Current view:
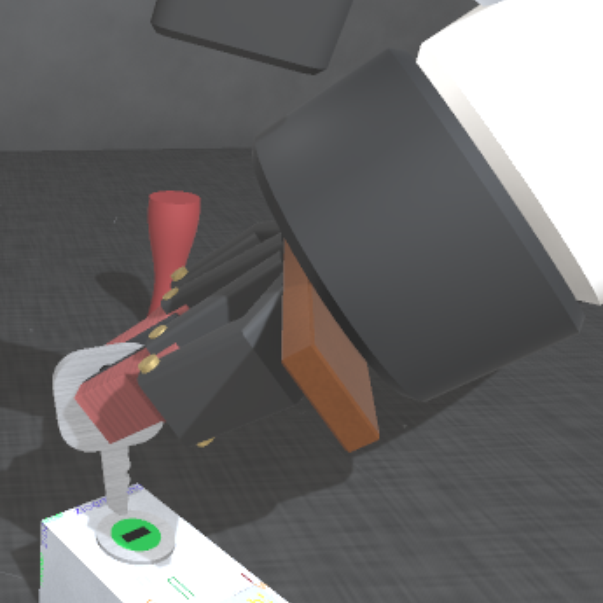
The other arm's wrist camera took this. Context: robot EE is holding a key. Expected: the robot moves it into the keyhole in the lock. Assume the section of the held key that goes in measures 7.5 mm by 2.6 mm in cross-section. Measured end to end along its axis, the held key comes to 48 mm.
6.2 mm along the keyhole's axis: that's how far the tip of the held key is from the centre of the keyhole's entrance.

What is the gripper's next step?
Swing the key's top 8.7° to the right, pivoting on its tip. Roll it 26.6° anticlockwise, as seen from its top. Shift the key 4 mm to the right and 1 mm nearer to the camera. Then guide it straight in.
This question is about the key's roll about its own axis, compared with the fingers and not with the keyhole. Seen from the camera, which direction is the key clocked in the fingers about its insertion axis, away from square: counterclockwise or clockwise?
counterclockwise
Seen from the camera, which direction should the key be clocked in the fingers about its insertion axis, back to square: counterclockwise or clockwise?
clockwise
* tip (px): (122, 511)
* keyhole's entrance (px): (135, 534)
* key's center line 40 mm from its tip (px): (107, 378)
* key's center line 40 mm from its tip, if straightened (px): (131, 379)
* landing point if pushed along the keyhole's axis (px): (121, 530)
